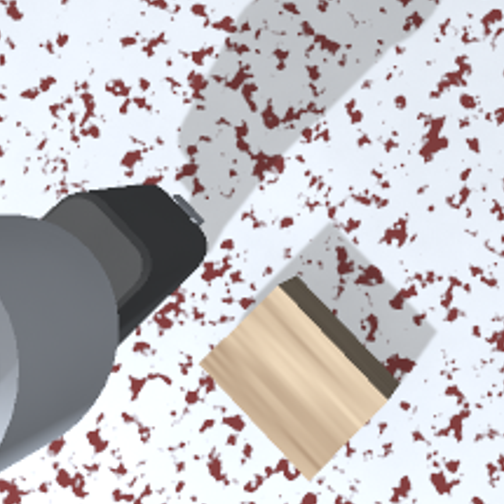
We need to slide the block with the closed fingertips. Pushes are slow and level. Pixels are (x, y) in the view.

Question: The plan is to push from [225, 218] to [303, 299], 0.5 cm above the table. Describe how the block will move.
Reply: It slides, and turns clockwise by about 5° (seen from above).
